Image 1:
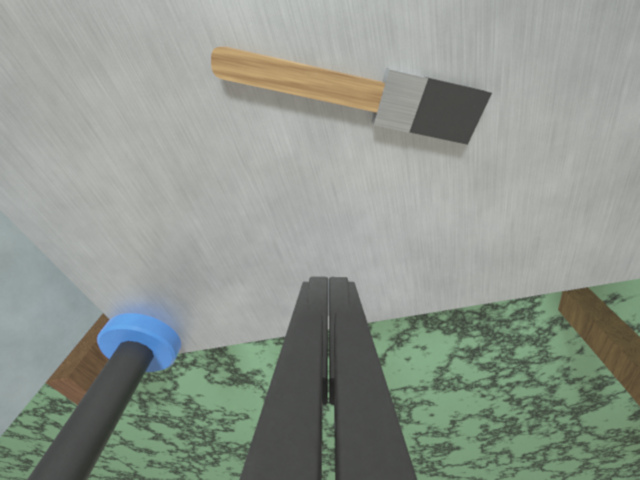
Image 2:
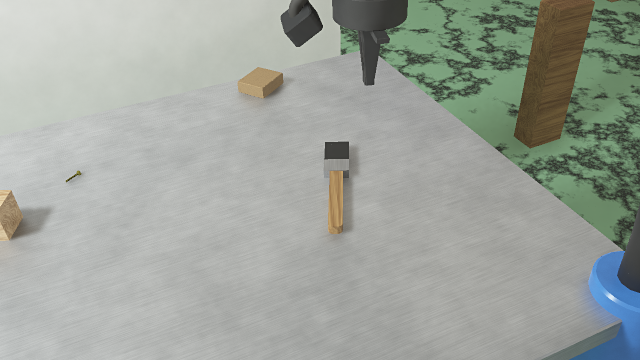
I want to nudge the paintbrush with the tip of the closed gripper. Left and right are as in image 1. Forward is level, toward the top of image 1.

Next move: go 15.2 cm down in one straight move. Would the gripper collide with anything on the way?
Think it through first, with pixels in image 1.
Path of the gripper's tip: (328, 289) to (328, 147)
Height above the table: 16.0 cm to 0.9 cm
Nothing is in the way.
Answer: No.
